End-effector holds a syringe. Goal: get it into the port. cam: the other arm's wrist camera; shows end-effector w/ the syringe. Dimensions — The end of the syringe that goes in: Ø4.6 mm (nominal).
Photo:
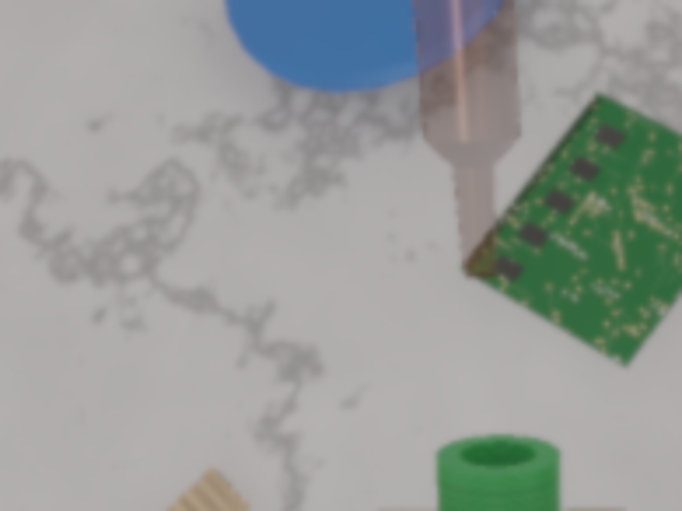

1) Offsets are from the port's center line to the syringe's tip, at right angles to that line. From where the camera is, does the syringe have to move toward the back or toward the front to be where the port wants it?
front
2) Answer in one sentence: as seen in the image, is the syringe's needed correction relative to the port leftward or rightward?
Its needed correction is rightward.
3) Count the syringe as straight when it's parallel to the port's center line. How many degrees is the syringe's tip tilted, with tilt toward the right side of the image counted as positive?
2°
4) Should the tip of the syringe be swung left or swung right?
It should be swung left.
